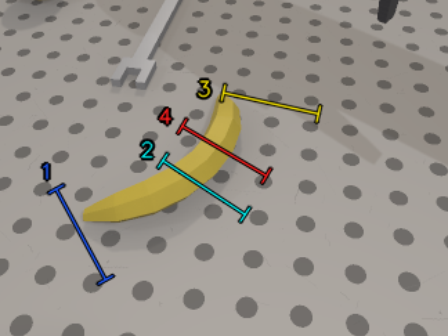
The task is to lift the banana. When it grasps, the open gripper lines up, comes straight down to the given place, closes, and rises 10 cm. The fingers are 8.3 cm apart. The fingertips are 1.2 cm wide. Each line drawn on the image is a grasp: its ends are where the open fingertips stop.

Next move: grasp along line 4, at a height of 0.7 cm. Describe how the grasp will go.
It's held firmly, and lifts cleanly.
